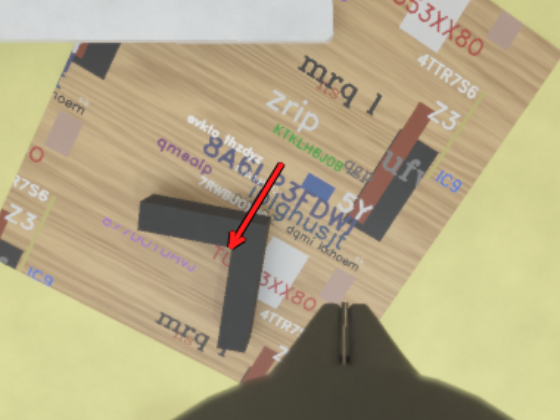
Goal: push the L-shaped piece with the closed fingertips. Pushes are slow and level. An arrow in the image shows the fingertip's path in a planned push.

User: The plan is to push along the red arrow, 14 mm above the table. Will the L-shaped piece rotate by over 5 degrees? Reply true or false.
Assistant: false

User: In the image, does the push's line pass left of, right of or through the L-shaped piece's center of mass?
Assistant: Through it

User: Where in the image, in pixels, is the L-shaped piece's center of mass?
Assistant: (224, 258)

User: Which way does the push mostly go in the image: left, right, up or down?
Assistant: down

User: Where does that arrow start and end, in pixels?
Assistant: From (281, 164) to (231, 246)
